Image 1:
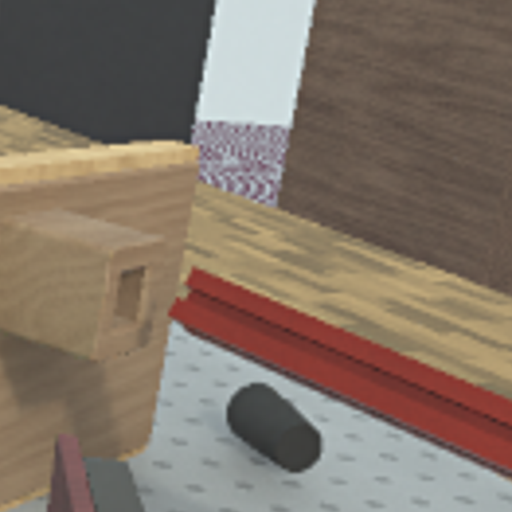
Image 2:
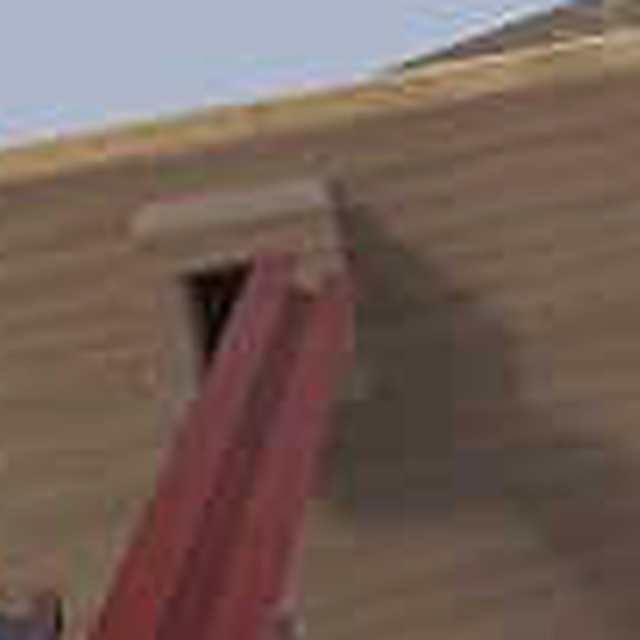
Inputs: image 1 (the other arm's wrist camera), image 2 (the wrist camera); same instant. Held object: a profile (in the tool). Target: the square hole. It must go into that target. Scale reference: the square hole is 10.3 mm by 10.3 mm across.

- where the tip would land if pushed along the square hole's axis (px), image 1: (146,287)
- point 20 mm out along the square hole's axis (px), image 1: (231,330)
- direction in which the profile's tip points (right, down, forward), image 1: [-0.72, -0.32, 0.62]
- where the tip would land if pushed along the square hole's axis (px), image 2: (294,294)
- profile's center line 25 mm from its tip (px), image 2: (269,388)
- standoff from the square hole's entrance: 0.0092 m
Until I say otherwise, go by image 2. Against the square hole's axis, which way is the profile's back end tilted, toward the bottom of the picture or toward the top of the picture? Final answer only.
down
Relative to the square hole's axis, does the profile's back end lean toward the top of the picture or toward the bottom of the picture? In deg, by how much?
down, 6°
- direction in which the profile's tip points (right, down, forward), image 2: [0.10, -0.27, 0.96]
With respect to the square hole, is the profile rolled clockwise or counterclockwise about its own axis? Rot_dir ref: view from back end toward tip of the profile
clockwise
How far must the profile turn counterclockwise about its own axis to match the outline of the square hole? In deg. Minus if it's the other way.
28
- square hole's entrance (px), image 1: (131,299)
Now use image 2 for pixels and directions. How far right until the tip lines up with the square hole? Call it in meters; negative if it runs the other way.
-0.0046
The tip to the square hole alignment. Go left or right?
left
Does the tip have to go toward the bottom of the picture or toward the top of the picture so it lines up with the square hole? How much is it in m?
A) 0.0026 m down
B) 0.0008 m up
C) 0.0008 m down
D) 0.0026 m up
A
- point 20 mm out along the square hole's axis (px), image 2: (249,358)
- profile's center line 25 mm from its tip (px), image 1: (308,351)
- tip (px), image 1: (191,300)
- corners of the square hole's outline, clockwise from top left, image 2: (188,279), (290,261), (308,360), (207,378)
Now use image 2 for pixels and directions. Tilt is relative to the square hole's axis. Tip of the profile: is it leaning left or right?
Right.
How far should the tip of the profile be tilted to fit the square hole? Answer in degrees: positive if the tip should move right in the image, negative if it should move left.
-7°
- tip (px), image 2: (296,310)
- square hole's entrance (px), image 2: (248,320)
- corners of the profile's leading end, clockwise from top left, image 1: (193,266), (214,286), (188,334), (167,314)
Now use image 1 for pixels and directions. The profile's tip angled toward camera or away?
away
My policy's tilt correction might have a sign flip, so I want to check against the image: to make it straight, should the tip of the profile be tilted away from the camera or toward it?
The tip should be tilted toward the camera.
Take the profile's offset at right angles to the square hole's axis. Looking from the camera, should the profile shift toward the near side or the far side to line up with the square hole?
Near side
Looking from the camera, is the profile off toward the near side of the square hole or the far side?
Far side
